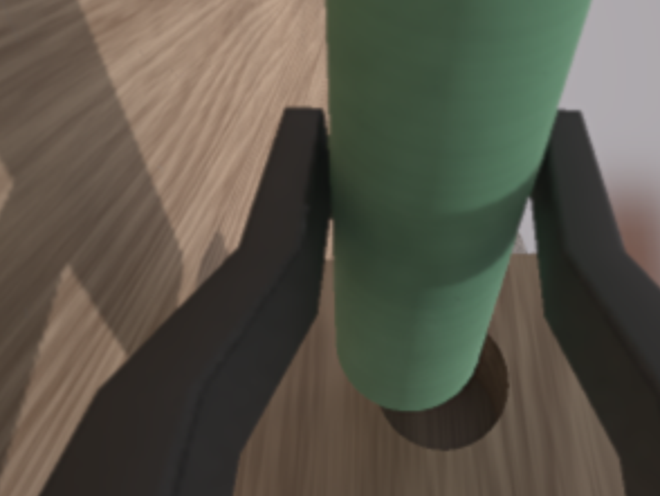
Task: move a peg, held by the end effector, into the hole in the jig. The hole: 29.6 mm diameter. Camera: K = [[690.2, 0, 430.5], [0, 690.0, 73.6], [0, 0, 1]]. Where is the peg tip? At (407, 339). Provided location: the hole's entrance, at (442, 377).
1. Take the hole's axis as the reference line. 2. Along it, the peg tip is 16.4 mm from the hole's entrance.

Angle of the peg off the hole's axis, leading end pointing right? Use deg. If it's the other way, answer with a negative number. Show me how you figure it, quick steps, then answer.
Leading end at (407, 339)
50 mm back along its center line: (427, 198)
If it were straight, that would be at (411, 197)
The difference has a component of 15.9 px right
At about 6.5 px/mm, that's 15.9 / 6.5 = 2.4 mm
Its back end leans asin(2.4 / 50) = 3° that way, so its leading end points left
=> -3

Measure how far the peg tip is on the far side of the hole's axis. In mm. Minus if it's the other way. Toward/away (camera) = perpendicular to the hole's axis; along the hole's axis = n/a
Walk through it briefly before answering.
Leading end at (407, 339), hole at (442, 377)
Gap along the axis ≈ 16.4 mm
Pushed straight in, it lands at (406, 371)
Its miss has a component of 2.9 px to the far side
Scale that way ≈ 4.58 px/mm
Offset = 2.9 / 4.58 = 0.6 mm
=> +0.6

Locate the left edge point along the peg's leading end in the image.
(346, 333)

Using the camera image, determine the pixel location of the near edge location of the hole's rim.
(438, 450)

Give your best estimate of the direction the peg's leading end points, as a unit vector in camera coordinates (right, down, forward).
[-0.08, 0.70, 0.70]

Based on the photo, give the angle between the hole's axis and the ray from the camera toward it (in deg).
22 deg

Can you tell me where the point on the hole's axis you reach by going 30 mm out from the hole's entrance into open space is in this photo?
(449, 314)

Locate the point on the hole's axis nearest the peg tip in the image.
(445, 345)
